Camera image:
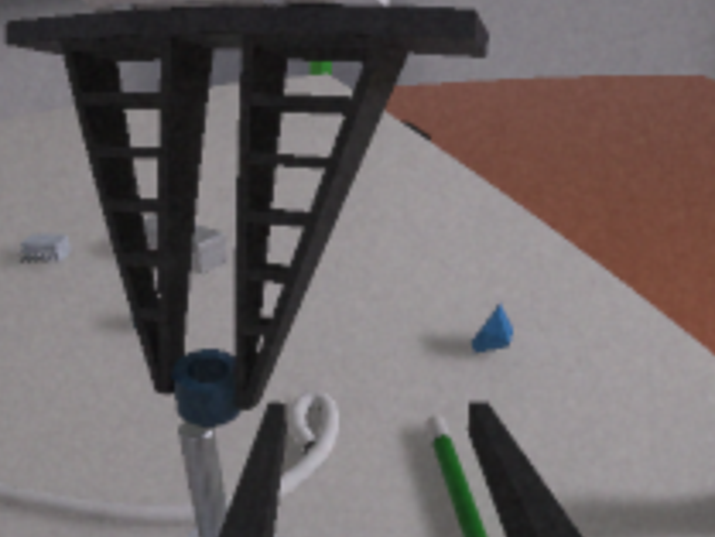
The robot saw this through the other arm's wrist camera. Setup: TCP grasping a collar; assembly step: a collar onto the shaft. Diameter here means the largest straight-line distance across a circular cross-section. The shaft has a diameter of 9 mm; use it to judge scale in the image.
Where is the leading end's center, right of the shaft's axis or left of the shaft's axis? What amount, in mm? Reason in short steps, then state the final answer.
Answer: Leading end at (209, 405), shaft at (195, 426)
Gap along the axis ≈ 7.1 mm
Pushed straight on, it lands at (213, 429)
Its miss has a component of 16.7 px right
Scale that way ≈ 4.15 px/mm
Offset = 16.7 / 4.15 = 4.0 mm
Answer: right, 4.0 mm
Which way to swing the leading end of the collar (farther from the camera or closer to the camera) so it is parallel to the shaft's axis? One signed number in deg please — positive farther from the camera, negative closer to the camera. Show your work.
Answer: If it were straight, the collar would be seen about 54° from end-on
It's seen about 49° from end-on
Its tail end leans 54 - 49 = 5° closer to the camera, so its leading end points farther from the camera
Answer: -5
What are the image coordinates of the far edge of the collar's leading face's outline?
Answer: (206, 384)
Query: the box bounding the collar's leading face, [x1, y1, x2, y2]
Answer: [176, 384, 242, 428]
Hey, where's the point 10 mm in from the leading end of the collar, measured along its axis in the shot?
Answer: (207, 372)
